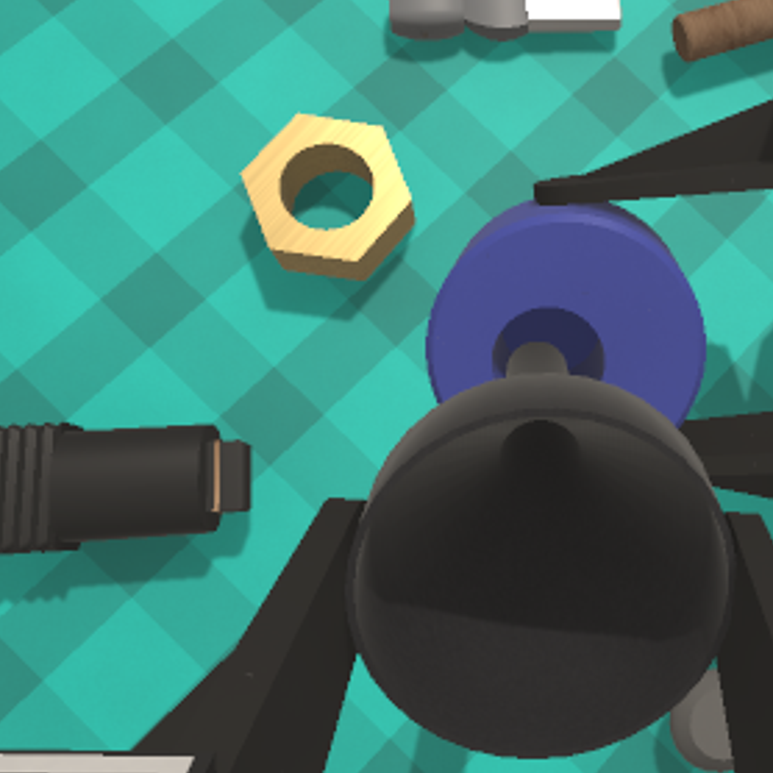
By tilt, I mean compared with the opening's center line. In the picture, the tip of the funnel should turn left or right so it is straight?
right
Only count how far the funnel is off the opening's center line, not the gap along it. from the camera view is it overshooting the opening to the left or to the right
to the left
